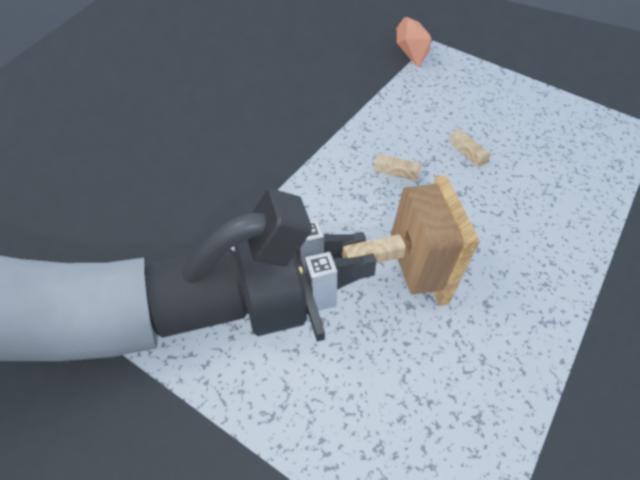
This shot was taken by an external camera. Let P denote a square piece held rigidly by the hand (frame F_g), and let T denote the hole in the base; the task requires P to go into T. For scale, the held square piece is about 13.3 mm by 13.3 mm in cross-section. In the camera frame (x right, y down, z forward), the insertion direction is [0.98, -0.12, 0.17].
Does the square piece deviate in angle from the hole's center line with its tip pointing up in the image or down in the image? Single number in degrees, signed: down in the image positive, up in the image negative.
-5.1
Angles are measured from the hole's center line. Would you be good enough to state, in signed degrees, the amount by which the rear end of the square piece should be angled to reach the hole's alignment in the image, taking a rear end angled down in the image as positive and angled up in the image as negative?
-5.1°
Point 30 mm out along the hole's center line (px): (366, 247)
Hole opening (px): (407, 242)
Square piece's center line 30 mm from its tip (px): (360, 254)
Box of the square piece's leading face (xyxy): [396, 232, 405, 258]
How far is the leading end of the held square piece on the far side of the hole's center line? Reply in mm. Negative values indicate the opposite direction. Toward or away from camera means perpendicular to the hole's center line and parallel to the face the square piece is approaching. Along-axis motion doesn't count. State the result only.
1.1
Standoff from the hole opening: 4.7 mm
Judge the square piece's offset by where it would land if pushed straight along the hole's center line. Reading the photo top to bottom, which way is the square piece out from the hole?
Toward the bottom
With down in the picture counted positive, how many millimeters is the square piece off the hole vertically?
1.7 mm
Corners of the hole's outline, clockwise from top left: (406, 229), (412, 244), (408, 255), (402, 241)
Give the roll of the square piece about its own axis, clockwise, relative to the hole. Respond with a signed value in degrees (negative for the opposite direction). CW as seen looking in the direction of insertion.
-4.2
